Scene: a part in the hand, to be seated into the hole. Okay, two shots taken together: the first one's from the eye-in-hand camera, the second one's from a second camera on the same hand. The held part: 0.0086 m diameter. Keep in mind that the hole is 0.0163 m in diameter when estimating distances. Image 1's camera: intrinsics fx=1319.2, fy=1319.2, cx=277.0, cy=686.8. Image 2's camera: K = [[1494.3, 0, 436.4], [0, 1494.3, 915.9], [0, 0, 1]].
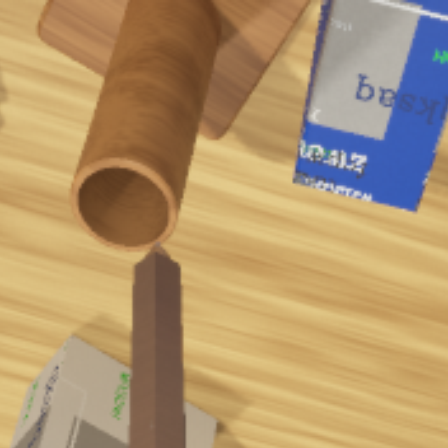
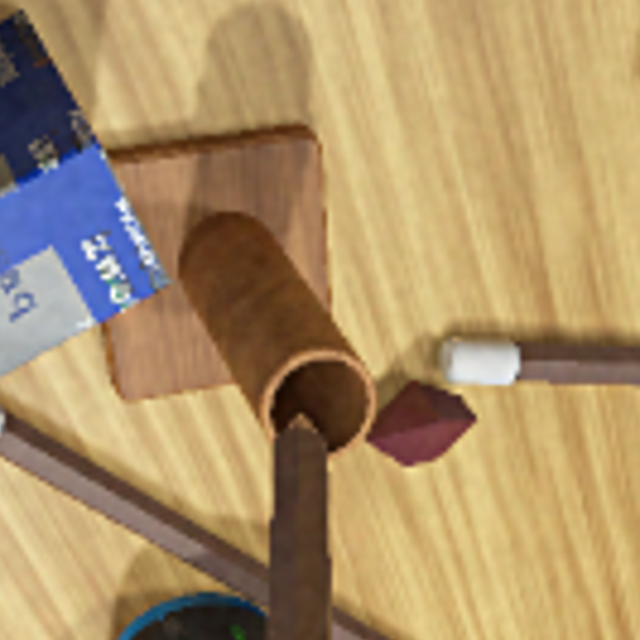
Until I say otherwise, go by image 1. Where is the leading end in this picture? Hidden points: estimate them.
(157, 244)
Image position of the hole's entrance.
(123, 208)
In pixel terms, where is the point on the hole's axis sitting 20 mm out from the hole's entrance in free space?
(102, 284)
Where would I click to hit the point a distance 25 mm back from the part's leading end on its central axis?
(157, 318)
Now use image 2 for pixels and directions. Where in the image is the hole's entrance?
(320, 408)
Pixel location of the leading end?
(300, 415)
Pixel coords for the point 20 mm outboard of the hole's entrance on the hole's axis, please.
(359, 469)
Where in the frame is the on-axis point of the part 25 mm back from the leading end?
(300, 499)
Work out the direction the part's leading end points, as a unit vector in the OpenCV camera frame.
[-0.07, -0.69, 0.72]
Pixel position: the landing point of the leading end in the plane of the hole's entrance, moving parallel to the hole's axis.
(278, 380)
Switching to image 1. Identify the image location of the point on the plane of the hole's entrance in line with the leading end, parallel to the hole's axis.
(168, 199)
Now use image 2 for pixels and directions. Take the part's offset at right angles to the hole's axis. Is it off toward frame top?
Yes
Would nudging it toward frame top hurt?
Yes
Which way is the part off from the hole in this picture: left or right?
left
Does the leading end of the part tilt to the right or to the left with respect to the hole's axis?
Right
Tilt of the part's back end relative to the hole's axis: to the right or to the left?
Left
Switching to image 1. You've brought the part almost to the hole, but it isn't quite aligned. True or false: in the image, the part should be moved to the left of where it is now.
True
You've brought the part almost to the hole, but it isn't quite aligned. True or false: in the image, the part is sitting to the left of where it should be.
False
